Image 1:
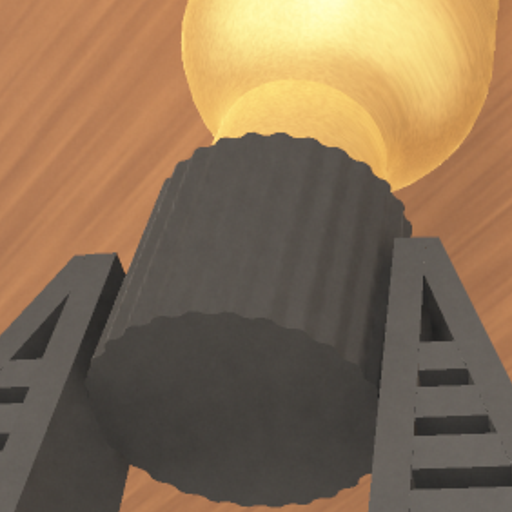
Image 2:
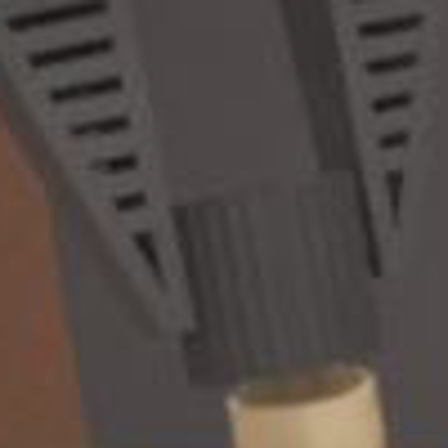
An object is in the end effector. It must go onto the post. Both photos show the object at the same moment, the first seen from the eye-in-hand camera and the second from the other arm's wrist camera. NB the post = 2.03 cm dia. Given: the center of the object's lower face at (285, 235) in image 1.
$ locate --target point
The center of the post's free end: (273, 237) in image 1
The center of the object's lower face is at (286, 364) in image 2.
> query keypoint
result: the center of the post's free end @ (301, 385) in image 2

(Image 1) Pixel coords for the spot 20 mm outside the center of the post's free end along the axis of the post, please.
(230, 362)
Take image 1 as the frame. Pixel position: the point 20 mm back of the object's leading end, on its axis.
(246, 385)
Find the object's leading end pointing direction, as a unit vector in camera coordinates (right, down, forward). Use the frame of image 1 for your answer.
[0.07, -0.65, 0.76]
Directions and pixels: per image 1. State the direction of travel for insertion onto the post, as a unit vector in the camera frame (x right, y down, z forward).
[0.08, -0.56, 0.83]
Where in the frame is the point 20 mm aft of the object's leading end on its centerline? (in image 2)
(259, 216)
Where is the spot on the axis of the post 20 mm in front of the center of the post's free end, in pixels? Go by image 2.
(280, 241)
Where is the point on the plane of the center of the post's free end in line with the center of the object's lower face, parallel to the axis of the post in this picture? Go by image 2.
(291, 394)
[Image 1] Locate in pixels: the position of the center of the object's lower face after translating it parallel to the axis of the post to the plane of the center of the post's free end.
(292, 212)
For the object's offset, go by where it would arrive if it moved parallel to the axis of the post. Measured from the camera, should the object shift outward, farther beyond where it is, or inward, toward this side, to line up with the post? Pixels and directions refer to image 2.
Outward
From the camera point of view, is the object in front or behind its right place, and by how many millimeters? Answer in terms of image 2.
In front, 3.7 mm
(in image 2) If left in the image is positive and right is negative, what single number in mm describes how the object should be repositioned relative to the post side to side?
-1.5 mm
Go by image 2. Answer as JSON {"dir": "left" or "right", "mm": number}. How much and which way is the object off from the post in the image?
{"dir": "left", "mm": 1.5}
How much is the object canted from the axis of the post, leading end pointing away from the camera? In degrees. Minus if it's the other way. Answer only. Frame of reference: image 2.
-6.1
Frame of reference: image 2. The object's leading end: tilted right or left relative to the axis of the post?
Right
